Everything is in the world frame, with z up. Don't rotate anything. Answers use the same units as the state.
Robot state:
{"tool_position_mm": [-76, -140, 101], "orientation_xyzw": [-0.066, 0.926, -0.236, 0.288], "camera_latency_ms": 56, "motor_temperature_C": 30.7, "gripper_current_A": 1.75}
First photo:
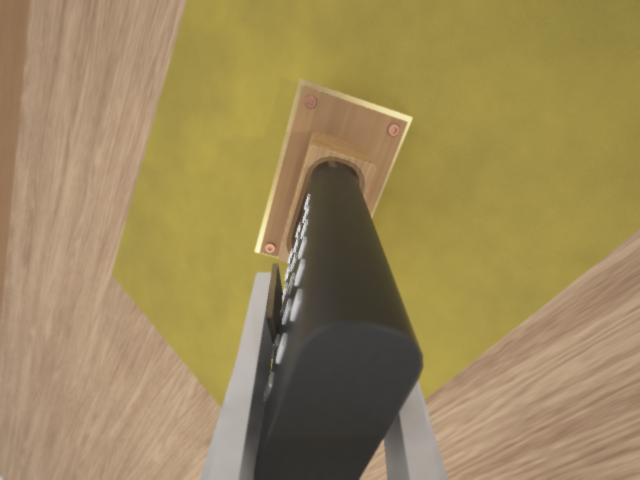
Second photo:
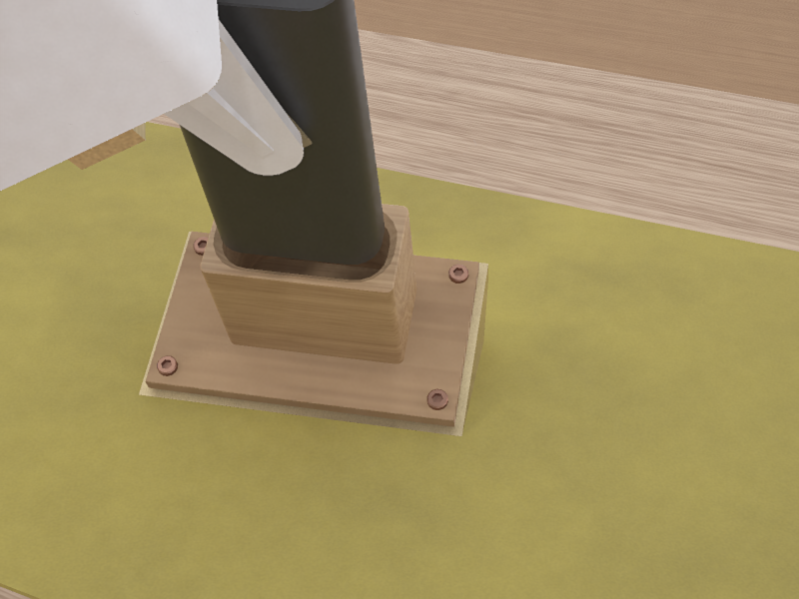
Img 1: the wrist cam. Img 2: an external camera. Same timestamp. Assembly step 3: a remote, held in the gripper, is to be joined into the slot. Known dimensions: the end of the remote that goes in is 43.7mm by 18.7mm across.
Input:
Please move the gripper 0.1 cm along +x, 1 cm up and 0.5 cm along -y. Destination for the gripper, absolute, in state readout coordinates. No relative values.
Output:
[-75, -145, 111]
